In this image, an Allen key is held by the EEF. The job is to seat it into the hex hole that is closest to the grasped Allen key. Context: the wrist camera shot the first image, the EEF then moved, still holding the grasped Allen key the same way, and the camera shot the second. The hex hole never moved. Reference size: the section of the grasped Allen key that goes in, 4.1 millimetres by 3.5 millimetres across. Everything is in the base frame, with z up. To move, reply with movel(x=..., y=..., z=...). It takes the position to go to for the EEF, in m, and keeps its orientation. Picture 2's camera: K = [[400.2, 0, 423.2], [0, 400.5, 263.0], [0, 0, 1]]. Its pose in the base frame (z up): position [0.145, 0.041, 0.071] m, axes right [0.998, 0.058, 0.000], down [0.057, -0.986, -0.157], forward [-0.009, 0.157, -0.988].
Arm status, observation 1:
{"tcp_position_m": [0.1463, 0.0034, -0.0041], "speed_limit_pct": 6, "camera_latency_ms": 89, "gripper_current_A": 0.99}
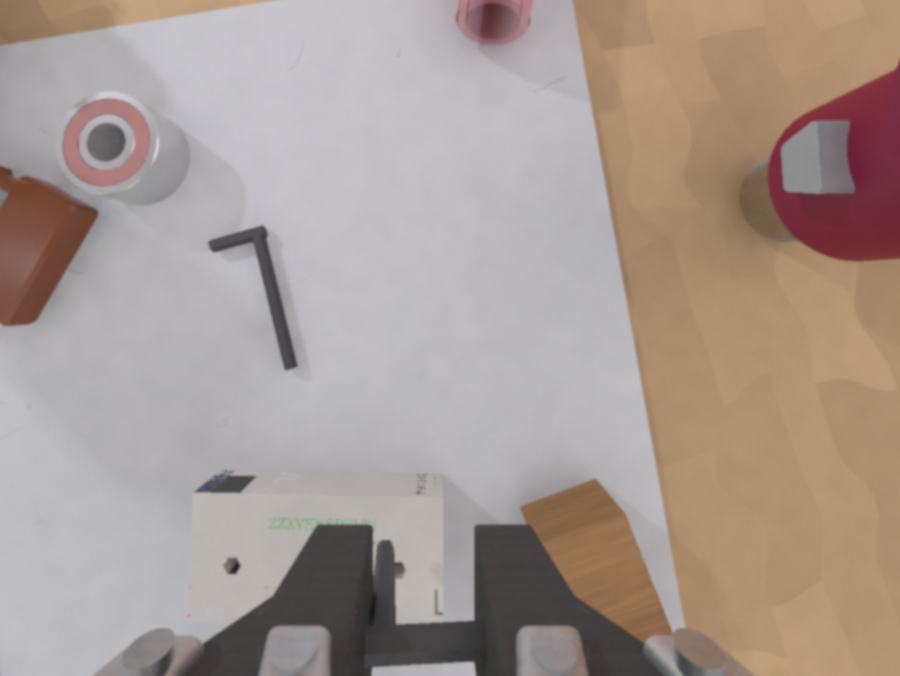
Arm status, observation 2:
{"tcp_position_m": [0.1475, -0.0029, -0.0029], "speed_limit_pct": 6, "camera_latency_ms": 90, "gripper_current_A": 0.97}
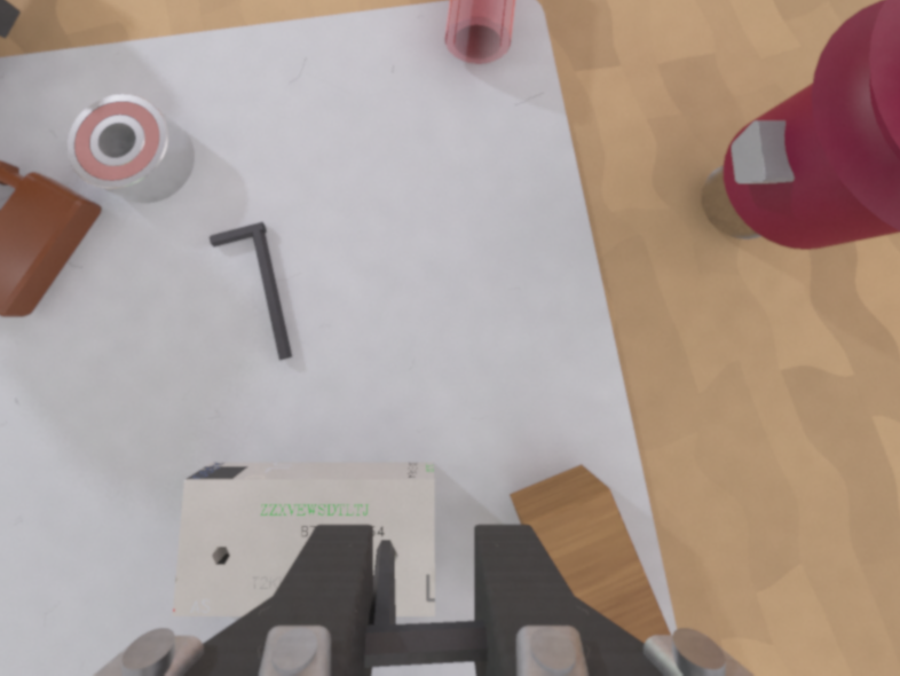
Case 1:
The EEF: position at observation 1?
[0.1463, 0.0034, -0.0041]
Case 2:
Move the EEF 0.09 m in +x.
movel(x=0.2375, y=-0.0029, z=-0.0029)
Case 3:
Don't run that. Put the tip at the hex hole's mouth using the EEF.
movel(x=0.1480, y=-0.0085, z=-0.0109)
